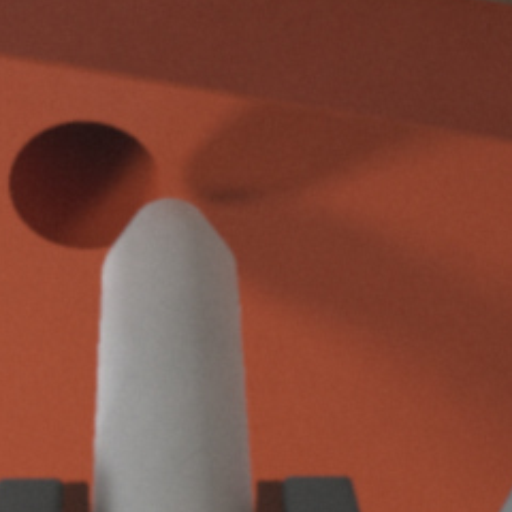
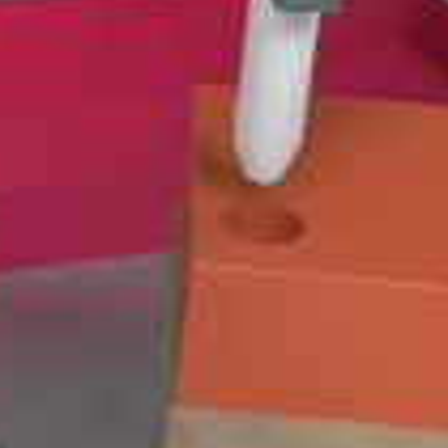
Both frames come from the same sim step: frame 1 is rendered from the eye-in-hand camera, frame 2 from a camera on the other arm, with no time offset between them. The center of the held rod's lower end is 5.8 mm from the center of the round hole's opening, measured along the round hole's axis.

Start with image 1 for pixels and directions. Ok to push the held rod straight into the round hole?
No. Move the held rod 8.5 mm left. Then guide it straight in.
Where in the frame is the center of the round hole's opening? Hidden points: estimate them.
[84, 187]
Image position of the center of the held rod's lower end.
[169, 229]
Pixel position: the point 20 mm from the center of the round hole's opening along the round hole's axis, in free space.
[76, 311]
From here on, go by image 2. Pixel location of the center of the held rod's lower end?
[262, 173]
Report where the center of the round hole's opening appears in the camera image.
[263, 223]
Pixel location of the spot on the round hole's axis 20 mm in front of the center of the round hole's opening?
[276, 127]
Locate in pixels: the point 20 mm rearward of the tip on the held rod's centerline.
[275, 78]
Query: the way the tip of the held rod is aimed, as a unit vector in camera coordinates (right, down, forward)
[-0.09, 0.90, 0.42]
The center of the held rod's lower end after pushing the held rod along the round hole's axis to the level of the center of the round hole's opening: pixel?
[259, 200]
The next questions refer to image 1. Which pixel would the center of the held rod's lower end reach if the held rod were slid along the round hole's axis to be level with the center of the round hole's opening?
[168, 195]
